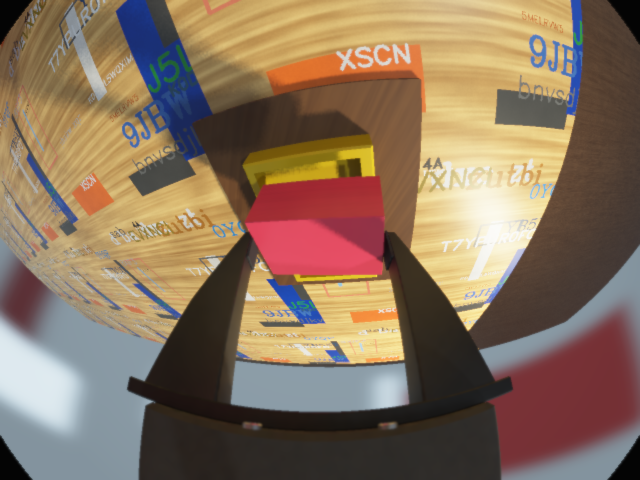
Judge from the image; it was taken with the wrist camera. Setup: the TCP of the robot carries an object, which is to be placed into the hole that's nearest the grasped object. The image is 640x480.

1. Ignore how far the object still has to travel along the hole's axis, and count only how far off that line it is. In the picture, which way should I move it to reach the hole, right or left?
left
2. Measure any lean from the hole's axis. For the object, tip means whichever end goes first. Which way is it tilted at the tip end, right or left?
right
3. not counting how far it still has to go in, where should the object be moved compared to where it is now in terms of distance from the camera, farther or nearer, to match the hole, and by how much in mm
farther, 2 mm
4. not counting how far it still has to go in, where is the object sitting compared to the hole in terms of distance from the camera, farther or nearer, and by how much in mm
nearer, 2 mm
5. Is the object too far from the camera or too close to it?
Too close to the camera, by 2 mm.
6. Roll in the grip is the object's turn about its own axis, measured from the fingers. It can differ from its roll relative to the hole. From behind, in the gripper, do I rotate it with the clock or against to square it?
with
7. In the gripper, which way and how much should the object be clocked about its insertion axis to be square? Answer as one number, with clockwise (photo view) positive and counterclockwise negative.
10°
